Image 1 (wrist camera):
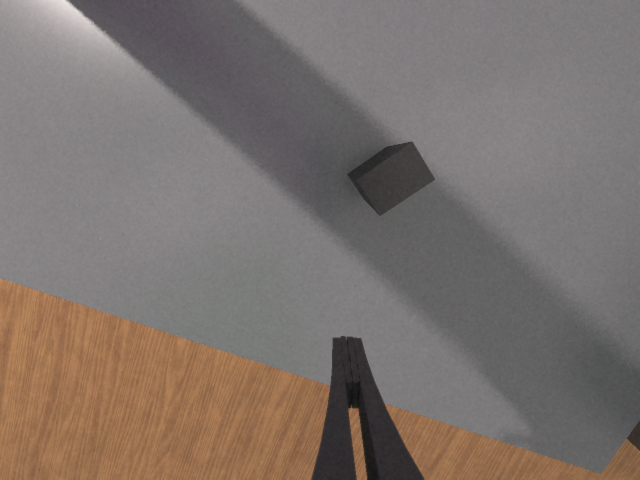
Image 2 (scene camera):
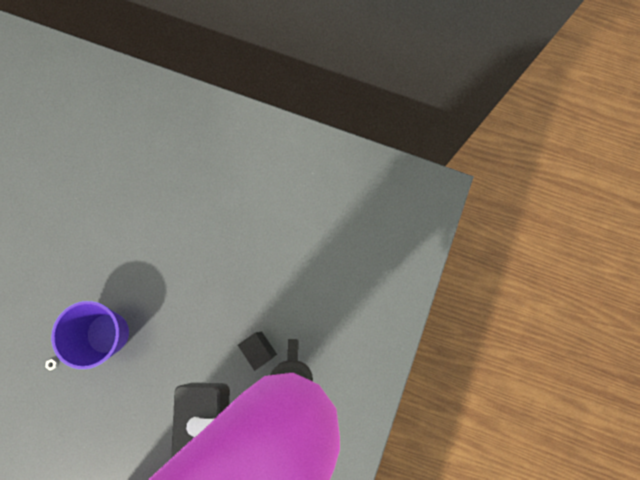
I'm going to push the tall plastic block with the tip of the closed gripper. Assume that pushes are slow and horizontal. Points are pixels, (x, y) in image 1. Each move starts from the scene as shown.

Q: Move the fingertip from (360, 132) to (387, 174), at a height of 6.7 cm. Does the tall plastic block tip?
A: Yes

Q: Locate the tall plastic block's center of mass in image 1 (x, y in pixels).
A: (383, 176)

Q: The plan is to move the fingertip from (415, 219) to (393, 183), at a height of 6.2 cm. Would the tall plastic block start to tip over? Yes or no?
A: Yes
